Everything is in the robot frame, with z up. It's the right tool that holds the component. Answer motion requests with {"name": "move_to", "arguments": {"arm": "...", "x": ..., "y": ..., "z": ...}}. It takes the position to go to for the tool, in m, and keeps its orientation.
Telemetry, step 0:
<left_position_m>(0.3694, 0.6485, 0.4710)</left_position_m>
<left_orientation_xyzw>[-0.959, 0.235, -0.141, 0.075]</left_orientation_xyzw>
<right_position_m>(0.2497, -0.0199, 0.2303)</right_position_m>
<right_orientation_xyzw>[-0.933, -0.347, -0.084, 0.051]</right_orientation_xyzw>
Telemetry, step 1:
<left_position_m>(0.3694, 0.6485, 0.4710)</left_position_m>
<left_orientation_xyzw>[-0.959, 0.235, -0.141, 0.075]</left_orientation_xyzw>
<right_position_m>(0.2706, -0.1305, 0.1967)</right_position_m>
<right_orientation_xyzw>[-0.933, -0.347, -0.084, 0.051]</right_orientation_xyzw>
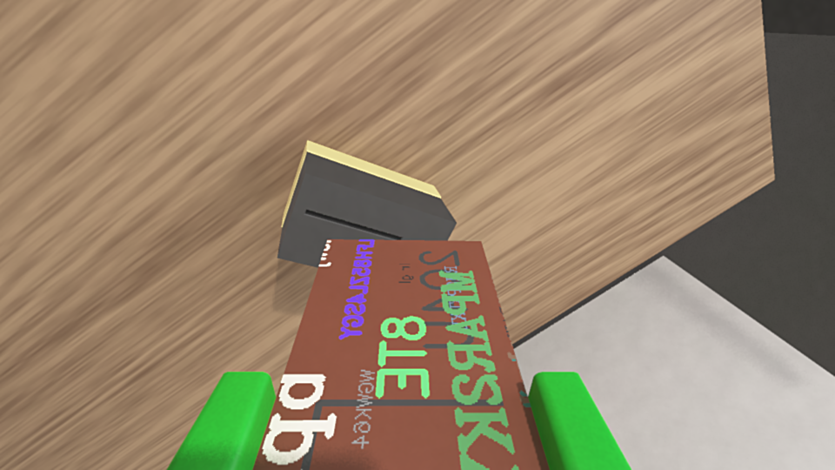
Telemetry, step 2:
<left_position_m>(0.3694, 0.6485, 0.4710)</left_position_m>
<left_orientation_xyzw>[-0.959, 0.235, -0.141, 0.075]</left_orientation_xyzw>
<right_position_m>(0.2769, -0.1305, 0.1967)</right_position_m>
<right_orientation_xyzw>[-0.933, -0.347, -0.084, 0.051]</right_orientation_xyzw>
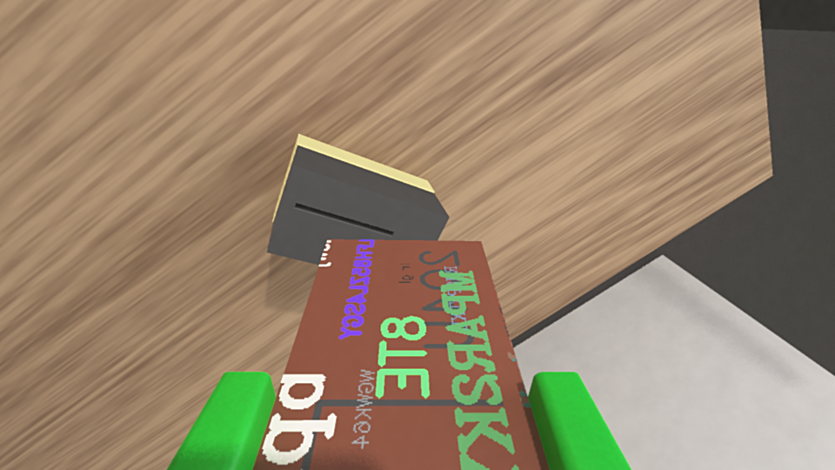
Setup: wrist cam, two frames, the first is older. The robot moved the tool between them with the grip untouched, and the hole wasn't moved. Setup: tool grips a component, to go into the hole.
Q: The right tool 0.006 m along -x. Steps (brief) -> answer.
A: Now at (0.2769, -0.1305, 0.1967)
Move by (-0.0060, 0.0000, 0.0000)
x: 0.2769 - 0.0060 = 0.2709
y: -0.1305 + 0.0000 = -0.1305
z: 0.1967 + 0.0000 = 0.1967
Answer: {"name": "move_to", "arguments": {"arm": "right", "x": 0.2709, "y": -0.1305, "z": 0.1967}}

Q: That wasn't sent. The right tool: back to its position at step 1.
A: {"name": "move_to", "arguments": {"arm": "right", "x": 0.2706, "y": -0.1305, "z": 0.1967}}
